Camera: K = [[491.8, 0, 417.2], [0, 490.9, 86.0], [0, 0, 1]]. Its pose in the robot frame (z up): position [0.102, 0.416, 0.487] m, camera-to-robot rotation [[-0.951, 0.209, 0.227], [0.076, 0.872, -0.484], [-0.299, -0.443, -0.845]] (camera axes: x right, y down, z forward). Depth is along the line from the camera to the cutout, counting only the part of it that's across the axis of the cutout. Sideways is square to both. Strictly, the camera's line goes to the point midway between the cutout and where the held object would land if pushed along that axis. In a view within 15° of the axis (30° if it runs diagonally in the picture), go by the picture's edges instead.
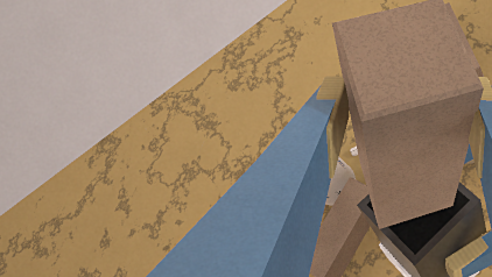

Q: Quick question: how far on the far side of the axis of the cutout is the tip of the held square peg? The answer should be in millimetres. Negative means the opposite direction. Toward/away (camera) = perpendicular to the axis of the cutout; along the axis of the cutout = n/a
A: 5.4
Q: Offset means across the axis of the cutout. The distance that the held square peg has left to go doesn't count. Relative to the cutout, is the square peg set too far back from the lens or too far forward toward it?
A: Too far back from the lens, 5.4 mm.
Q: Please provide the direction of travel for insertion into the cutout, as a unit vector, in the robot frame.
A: [0.13, 0.17, -0.98]
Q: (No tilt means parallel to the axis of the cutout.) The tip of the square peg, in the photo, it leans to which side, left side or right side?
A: left
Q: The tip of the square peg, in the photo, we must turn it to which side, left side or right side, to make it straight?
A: right
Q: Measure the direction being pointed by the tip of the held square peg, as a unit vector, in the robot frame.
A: [0.32, 0.04, -0.95]
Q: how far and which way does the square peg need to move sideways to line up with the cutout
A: 1.7 mm right
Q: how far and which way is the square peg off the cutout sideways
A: 1.7 mm left
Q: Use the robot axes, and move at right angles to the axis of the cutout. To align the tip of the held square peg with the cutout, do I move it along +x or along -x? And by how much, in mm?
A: -x, 3.4 mm
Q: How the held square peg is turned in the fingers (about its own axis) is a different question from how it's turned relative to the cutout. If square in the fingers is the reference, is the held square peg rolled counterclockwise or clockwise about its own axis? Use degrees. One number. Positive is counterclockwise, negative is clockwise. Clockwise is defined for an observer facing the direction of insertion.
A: 17.6
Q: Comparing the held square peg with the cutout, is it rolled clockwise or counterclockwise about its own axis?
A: clockwise
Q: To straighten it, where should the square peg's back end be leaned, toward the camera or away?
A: It should be leaned away from the camera.
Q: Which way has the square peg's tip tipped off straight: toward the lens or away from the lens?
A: Away from the lens, by 10.7°.
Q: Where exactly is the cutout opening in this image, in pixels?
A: (417, 202)
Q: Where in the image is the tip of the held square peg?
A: (404, 183)
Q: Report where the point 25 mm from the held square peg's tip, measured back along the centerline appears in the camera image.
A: (404, 160)
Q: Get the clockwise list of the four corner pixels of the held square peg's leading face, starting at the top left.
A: (362, 162), (426, 143), (449, 204), (381, 226)
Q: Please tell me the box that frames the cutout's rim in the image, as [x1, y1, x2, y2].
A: [366, 156, 470, 255]
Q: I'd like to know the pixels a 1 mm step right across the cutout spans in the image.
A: 2.2
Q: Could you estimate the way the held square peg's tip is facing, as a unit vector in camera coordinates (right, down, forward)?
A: [-0.02, 0.52, 0.85]
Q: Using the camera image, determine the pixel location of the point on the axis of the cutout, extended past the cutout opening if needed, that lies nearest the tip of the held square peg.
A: (412, 191)
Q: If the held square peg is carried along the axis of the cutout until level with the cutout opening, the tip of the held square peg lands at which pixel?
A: (409, 194)
